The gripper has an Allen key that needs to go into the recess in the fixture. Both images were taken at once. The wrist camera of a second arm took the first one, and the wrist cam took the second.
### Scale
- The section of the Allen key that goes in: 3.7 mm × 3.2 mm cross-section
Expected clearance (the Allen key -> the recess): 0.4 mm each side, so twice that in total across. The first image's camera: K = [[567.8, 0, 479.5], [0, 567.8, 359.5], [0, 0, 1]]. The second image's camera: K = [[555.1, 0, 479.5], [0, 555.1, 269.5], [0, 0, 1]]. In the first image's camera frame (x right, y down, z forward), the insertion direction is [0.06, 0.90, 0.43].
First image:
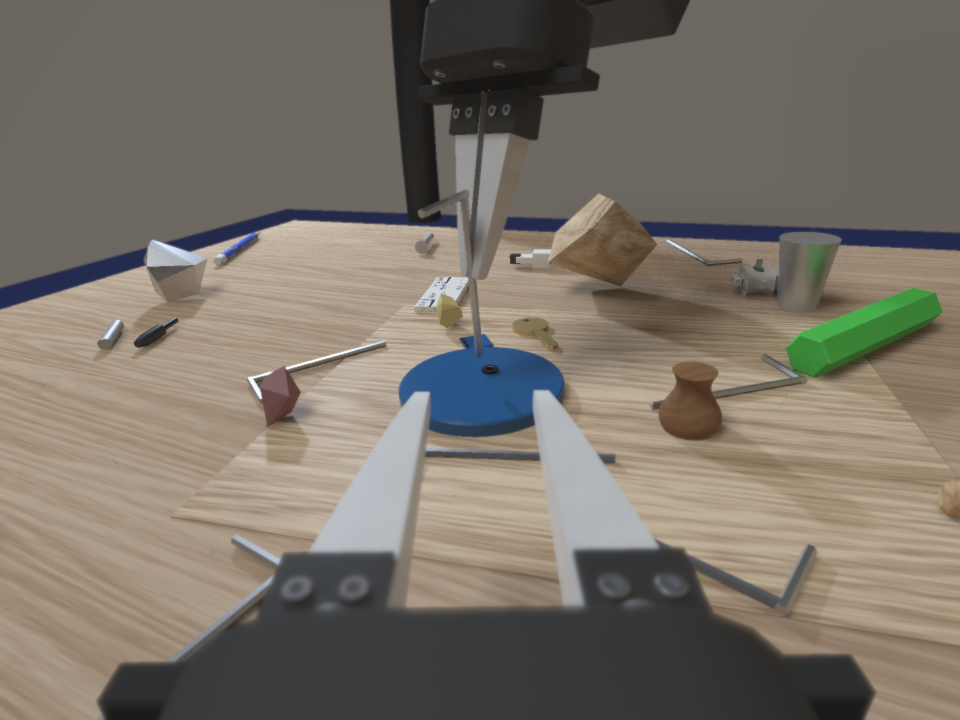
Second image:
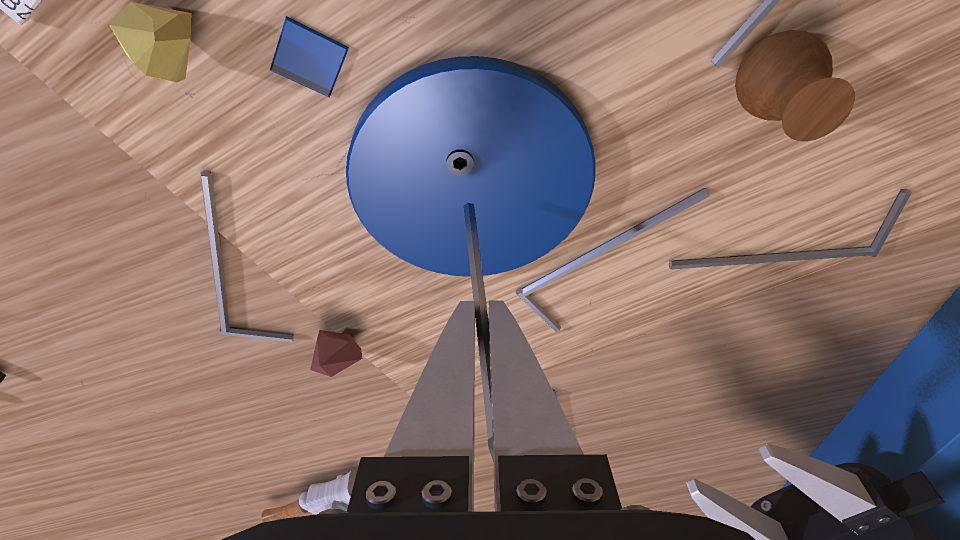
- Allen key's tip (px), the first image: [479, 356]
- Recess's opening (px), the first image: [489, 368]
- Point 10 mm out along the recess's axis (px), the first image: [488, 350]
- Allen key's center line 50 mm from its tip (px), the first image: [470, 260]
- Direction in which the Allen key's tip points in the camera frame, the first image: [0.08, 0.85, 0.51]
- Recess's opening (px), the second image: [460, 163]
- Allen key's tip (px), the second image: [469, 206]
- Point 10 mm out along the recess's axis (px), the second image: [460, 181]
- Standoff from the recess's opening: 11 mm
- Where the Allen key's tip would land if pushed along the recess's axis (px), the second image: [468, 187]
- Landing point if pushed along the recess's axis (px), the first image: [480, 375]
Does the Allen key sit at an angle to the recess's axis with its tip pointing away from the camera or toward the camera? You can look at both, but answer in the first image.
Away
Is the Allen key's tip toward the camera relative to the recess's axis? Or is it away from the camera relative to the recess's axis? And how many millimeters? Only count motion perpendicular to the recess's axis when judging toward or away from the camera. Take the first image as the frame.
Toward, 8 mm
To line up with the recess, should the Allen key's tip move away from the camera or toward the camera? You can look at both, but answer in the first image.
Away
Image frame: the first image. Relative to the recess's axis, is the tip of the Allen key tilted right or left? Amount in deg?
Right, 1.6°
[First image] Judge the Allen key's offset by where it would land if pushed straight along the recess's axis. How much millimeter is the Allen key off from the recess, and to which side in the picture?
5 mm to the left
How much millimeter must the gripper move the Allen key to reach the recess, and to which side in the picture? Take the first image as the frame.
5 mm to the right
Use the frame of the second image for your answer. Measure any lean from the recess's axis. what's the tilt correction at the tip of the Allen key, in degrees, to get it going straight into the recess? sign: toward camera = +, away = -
-5.2°
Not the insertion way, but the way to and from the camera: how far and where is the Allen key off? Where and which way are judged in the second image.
9 mm too far from the camera
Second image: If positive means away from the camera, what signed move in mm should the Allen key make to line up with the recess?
-9 mm
